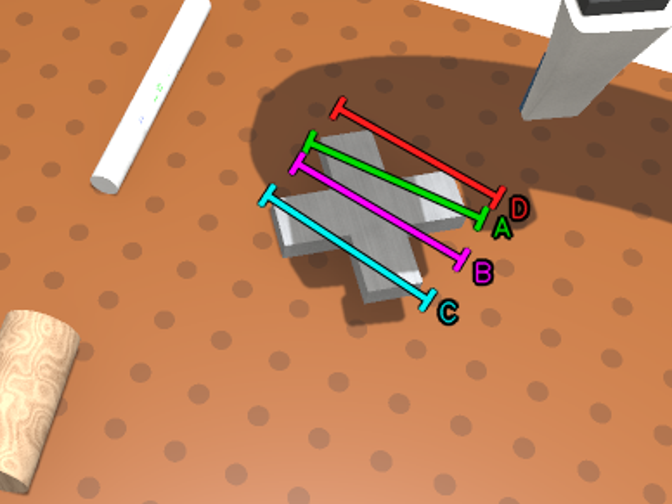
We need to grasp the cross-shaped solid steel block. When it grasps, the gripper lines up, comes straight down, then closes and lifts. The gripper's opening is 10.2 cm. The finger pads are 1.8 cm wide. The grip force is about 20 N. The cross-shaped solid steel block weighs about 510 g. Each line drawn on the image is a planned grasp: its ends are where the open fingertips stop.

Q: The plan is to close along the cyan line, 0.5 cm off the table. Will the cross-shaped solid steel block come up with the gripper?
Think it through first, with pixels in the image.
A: Open fingertips: [267, 195] and [427, 300]
Way in: clear.
The fingers overlap it by 0.9 cm from their tips.
Width at the pads: 8.8 cm
Once gripped, the pads press on it head-on.
Weight: about 510 g
Center of mass: [367, 213], 2.3 cm horizontally from the middle of where it's gripped
The pads can hold that.
Answer: Yes.
